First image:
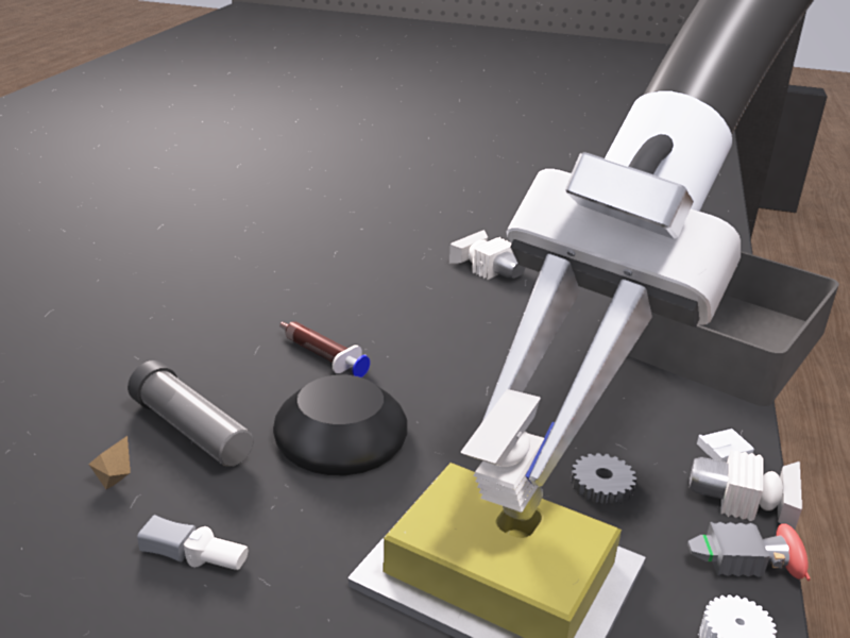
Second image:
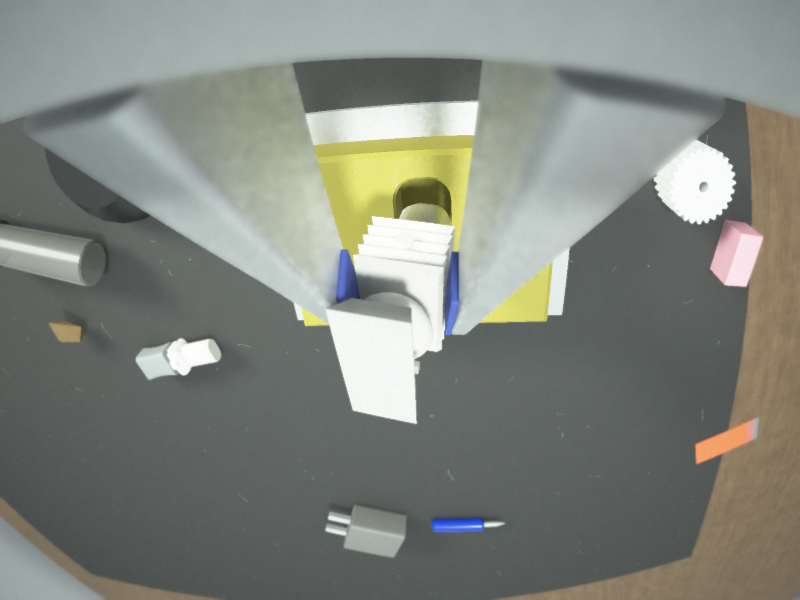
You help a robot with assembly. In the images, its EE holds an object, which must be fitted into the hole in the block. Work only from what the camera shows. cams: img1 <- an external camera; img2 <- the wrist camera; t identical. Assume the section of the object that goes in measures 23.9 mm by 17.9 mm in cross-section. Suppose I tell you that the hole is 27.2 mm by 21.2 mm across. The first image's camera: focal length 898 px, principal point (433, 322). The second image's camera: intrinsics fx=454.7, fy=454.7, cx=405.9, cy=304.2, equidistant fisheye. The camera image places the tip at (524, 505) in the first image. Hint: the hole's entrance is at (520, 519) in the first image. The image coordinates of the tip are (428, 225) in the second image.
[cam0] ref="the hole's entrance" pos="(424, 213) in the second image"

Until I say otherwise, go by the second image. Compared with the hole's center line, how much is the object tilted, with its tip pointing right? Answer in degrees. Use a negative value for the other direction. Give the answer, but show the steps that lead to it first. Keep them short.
Tip at (428, 225)
50 mm back along its center line: (391, 332)
If it were straight, that would be at (421, 298)
The difference has a component of 26.6 px left
At about 3.63 px/mm, that's 26.6 / 3.63 = 7.3 mm
Its rear end leans asin(7.3 / 50) = 8° that way, so its tip points right
Answer: 8
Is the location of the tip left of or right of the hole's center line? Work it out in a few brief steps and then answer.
Tip at (428, 225), hole at (424, 213)
Gap along the axis ≈ 11.1 mm
Pushed straight in, it lands at (429, 214)
Its miss has a component of 5.2 px right
Scale that way ≈ 2.61 px/mm
Offset = 5.2 / 2.61 = 2.0 mm
Answer: Right
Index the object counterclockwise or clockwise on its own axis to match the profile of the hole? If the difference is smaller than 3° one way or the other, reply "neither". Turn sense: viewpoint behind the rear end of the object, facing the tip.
Counterclockwise
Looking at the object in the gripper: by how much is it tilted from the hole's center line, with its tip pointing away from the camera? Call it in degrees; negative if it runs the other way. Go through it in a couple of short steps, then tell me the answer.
Tip at (428, 225)
50 mm back along its center line: (391, 332)
If it were straight, that would be at (421, 298)
The difference has a component of 42.1 px farther from the camera
At about 3.0 px/mm, that's 42.1 / 3.0 = 14.0 mm
Its rear end leans asin(14.0 / 50) = 16° that way, so its tip points closer to the camera
Answer: -16
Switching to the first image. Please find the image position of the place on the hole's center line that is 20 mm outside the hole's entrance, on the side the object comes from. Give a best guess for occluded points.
(523, 491)
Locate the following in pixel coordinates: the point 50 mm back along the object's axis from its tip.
(507, 444)
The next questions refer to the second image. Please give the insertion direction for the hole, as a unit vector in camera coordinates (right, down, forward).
[0.08, -0.54, 0.84]
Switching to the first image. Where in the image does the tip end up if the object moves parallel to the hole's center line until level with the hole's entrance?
(522, 520)
